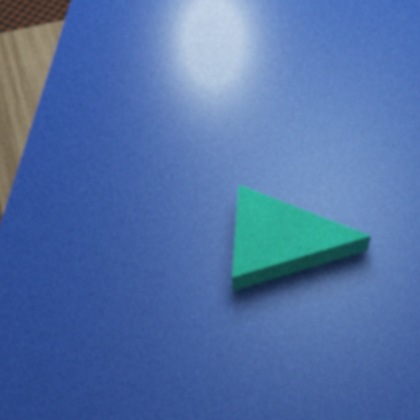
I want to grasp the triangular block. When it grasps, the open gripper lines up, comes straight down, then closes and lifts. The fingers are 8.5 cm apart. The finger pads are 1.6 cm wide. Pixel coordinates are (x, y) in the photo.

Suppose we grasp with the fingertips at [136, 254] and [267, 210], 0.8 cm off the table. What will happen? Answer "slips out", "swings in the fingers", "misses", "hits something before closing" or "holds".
hits something before closing
